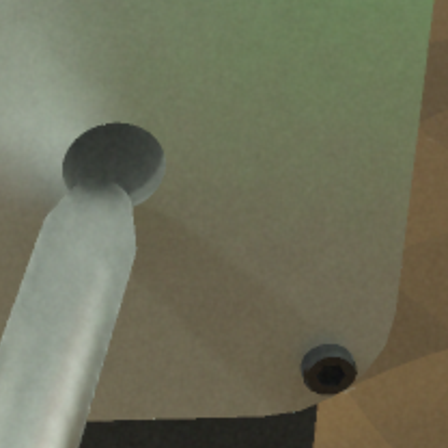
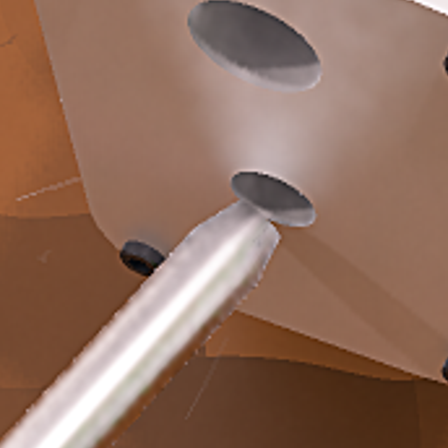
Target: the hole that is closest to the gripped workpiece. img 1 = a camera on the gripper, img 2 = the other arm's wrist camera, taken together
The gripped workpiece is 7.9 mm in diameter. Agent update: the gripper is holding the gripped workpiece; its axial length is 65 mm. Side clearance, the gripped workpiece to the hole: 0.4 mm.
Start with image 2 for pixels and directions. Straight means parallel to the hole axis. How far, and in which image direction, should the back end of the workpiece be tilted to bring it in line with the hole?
16° to the right

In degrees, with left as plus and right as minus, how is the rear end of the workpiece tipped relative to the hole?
+16°

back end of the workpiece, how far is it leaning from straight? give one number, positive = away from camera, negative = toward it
+13°

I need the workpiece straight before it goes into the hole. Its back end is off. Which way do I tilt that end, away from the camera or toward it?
Toward the camera.

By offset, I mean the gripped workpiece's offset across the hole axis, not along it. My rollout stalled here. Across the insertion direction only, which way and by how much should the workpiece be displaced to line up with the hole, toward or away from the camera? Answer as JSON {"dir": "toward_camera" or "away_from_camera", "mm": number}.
{"dir": "toward_camera", "mm": 3}

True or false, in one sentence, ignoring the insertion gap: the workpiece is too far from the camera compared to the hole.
True, it is too far from the camera.

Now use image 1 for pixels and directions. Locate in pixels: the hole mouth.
[113, 167]

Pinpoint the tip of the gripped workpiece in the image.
[100, 202]

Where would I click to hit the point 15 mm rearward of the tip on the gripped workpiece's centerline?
[59, 328]

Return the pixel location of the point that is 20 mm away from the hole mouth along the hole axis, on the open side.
[147, 314]

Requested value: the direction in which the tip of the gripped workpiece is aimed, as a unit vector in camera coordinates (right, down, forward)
[0.30, -0.54, 0.78]

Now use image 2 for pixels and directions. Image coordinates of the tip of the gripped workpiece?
[259, 219]

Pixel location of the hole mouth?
[272, 199]

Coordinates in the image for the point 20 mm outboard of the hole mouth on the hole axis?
[183, 381]

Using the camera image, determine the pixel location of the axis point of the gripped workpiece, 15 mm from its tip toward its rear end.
[151, 337]

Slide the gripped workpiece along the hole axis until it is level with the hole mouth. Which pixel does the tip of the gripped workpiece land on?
[263, 210]

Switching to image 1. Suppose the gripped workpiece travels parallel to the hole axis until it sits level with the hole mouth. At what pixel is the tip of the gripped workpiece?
[99, 195]
